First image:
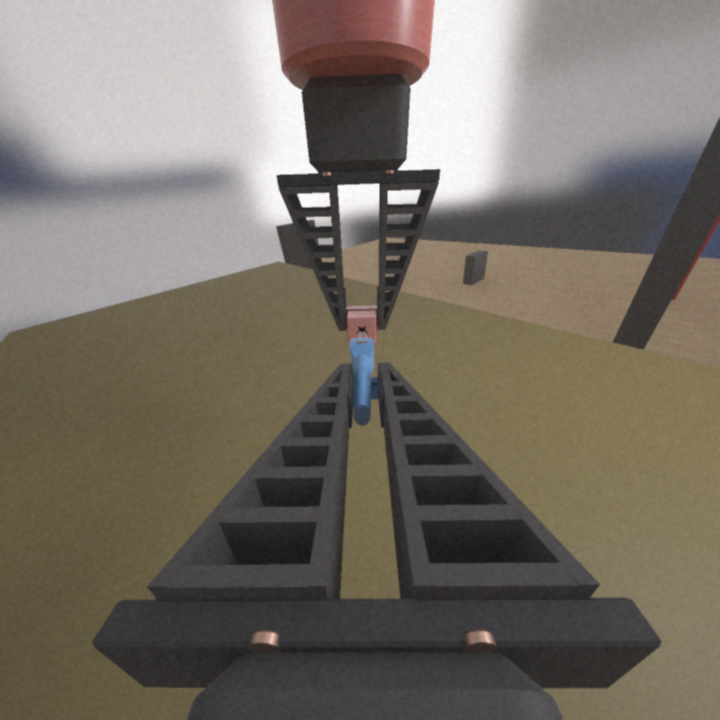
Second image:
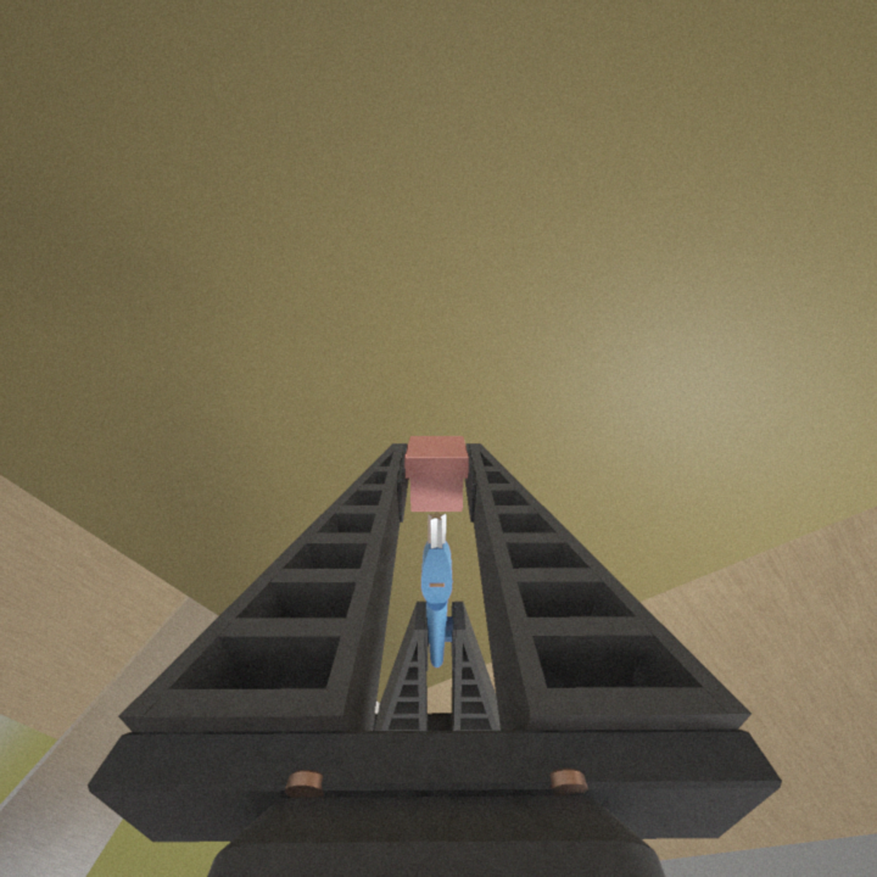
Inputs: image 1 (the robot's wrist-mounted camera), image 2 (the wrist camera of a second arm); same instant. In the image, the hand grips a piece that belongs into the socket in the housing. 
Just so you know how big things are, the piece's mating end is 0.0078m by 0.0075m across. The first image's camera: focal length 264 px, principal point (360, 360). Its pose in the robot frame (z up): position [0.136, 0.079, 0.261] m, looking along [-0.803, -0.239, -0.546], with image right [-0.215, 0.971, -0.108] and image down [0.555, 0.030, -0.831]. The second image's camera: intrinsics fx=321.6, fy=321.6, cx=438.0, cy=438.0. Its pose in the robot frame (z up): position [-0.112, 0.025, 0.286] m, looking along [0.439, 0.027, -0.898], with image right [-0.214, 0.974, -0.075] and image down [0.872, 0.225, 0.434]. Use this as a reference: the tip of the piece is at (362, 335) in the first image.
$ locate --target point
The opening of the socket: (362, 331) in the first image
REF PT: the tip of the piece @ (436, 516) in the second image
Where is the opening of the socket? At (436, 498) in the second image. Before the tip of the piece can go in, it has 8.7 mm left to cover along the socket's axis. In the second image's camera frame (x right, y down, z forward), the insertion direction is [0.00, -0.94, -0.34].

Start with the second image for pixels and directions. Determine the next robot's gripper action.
It's lined up and straight, so push it straight in.

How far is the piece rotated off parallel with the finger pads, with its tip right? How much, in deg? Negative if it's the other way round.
0
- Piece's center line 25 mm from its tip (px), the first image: (362, 350)
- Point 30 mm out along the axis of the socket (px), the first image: (362, 348)
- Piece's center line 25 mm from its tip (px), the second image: (436, 562)
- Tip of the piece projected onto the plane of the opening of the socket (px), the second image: (436, 498)
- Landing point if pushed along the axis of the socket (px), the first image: (362, 331)
